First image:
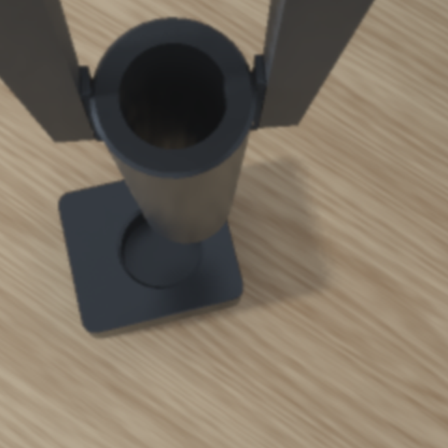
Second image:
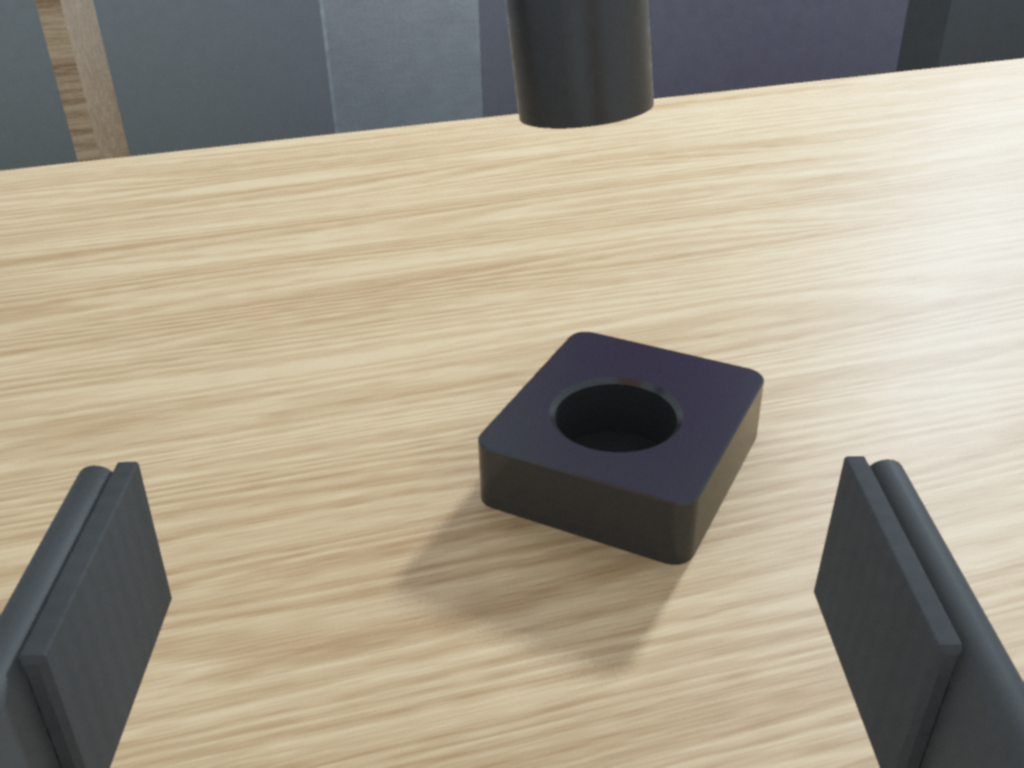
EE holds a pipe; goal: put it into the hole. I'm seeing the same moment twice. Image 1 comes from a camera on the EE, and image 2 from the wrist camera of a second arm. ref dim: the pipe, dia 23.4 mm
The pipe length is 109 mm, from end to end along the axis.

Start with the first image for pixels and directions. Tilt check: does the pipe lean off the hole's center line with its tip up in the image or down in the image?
up
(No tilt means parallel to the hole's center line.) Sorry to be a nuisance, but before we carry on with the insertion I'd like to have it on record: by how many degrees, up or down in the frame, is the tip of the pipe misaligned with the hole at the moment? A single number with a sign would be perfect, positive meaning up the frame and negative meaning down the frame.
+7.7°
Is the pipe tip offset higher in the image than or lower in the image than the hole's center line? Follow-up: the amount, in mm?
lower, 2 mm
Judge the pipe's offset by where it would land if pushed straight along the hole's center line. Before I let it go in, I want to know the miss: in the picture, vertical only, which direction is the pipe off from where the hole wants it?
Down
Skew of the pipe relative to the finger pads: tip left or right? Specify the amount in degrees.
right, 0.7°
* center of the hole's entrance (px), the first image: (160, 245)
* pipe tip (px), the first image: (186, 197)
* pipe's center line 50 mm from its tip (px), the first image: (182, 165)
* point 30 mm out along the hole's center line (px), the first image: (156, 224)
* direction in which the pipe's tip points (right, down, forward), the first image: [-0.05, 0.15, 0.99]
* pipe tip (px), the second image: (586, 110)
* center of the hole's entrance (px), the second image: (615, 412)
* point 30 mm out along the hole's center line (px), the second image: (620, 288)
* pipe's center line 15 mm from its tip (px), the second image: (578, 20)
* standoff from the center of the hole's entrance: 68 mm
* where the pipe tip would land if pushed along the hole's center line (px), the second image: (580, 428)
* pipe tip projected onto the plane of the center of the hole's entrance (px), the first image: (189, 252)
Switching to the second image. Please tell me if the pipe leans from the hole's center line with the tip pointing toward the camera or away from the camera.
toward
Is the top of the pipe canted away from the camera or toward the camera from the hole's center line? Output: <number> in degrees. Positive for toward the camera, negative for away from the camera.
-4.6
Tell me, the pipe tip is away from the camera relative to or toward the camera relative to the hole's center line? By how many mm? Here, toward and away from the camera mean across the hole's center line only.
toward, 6 mm
